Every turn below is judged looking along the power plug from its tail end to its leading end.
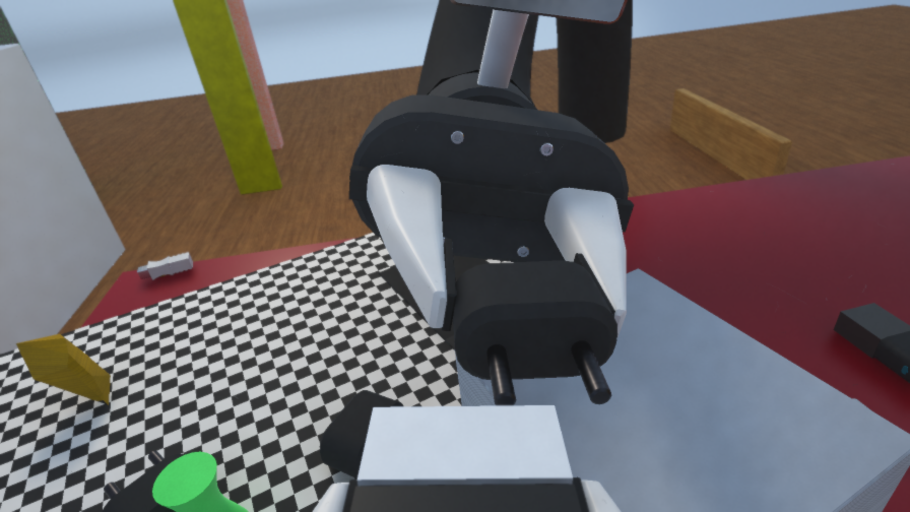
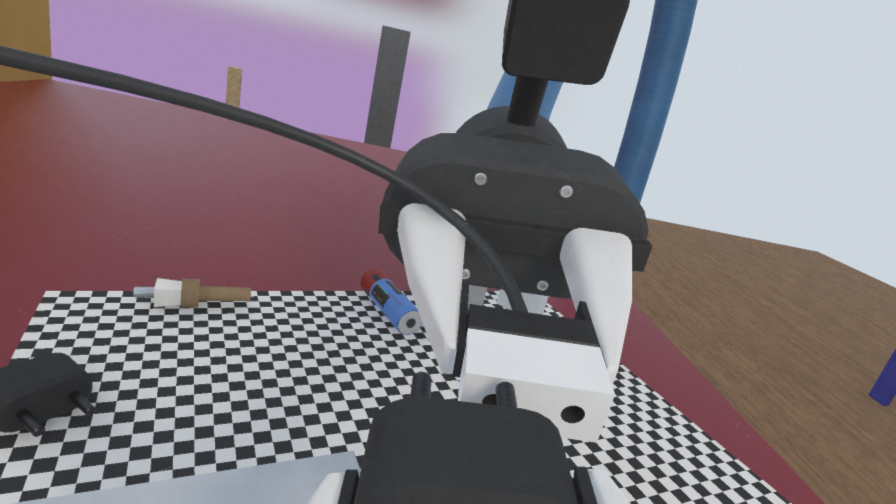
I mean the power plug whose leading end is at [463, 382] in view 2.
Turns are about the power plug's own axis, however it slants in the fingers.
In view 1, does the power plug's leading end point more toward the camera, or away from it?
toward
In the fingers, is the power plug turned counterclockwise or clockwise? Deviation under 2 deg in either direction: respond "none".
clockwise
